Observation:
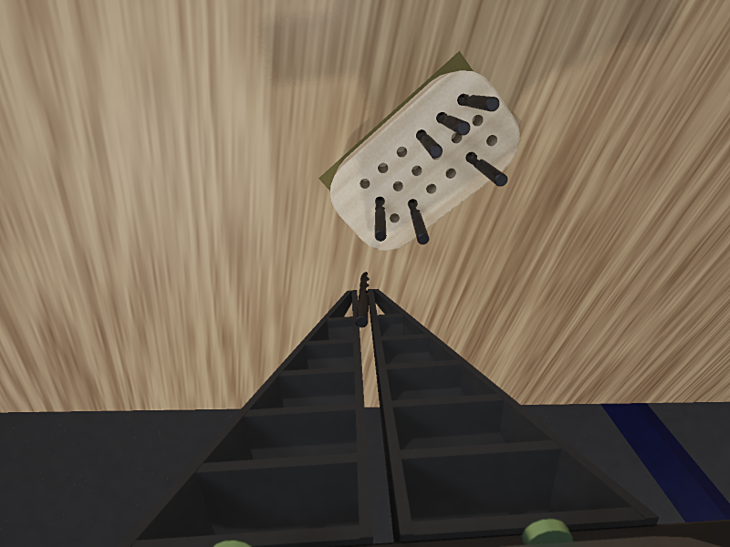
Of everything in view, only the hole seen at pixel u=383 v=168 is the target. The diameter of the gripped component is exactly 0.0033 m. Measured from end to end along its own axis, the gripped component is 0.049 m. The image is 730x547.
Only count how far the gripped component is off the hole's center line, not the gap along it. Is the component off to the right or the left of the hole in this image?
The left

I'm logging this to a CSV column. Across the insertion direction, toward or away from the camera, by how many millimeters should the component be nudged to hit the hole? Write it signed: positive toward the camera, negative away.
39.7

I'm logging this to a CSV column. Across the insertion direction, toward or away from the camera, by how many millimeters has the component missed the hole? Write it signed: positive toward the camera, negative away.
-39.7

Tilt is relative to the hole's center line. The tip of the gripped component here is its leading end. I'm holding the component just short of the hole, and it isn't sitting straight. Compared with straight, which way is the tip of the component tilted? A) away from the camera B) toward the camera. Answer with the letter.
A
